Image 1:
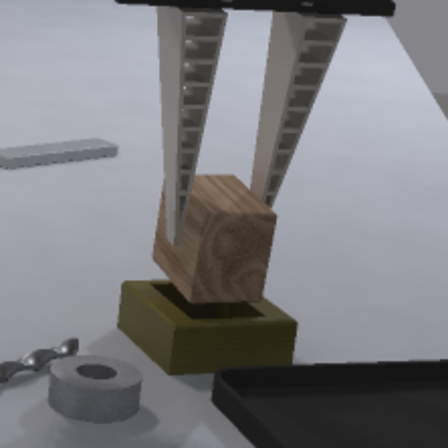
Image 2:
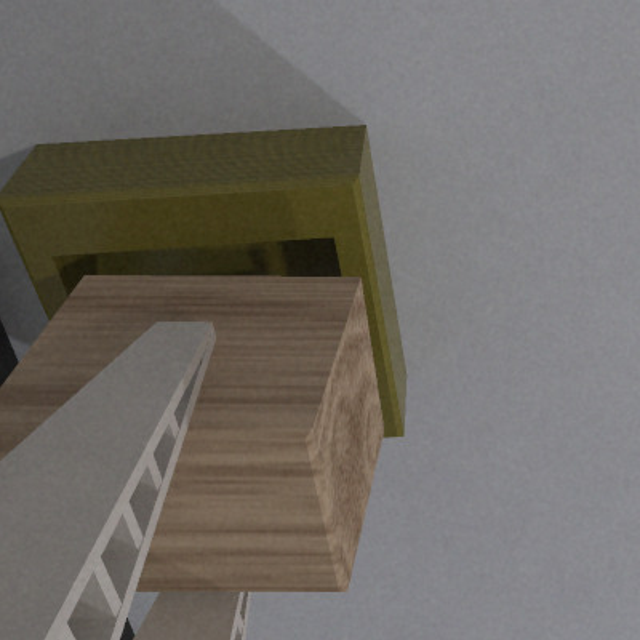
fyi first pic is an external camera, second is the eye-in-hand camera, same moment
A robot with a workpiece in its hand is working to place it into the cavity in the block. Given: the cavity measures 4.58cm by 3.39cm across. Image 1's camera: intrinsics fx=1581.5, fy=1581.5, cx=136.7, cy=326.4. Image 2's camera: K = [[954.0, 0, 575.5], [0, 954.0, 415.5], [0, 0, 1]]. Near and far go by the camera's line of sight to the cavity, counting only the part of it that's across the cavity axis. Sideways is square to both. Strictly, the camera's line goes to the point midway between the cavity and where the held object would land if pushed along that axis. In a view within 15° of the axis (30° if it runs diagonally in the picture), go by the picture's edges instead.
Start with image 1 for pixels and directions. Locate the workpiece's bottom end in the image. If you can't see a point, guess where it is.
[205, 281]
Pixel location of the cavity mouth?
[206, 299]
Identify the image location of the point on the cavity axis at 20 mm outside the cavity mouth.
[212, 254]
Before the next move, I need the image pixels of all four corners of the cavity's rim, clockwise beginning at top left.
[148, 283], [220, 281], [266, 317], [192, 319]
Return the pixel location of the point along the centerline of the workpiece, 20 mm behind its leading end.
[212, 237]
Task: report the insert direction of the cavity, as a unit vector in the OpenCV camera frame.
[-0.10, 0.94, 0.33]
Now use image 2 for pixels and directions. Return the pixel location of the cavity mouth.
[220, 331]
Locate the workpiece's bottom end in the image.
[245, 354]
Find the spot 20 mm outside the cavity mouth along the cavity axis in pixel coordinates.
[198, 401]
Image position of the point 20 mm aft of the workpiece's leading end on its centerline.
[212, 429]
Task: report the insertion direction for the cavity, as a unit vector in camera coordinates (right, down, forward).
[-0.11, -0.64, 0.76]
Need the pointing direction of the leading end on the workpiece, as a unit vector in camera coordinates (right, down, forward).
[-0.01, -0.64, 0.77]
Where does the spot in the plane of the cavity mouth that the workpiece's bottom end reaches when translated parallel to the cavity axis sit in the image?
[251, 333]
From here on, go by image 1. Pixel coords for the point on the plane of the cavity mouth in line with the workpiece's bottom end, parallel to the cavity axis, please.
[203, 295]
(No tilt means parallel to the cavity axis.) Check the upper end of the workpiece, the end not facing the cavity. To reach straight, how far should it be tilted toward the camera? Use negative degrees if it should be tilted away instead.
-5°
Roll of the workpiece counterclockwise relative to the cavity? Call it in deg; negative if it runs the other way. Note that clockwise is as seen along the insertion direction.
-2
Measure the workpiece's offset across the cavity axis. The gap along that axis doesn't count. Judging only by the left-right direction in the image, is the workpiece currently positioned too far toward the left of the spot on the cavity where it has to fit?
Yes
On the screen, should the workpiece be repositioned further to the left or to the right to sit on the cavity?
It should be repositioned further to the right.
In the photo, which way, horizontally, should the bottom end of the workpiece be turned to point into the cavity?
Right
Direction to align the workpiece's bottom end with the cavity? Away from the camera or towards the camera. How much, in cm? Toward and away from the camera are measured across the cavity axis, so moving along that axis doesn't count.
0.50 cm towards
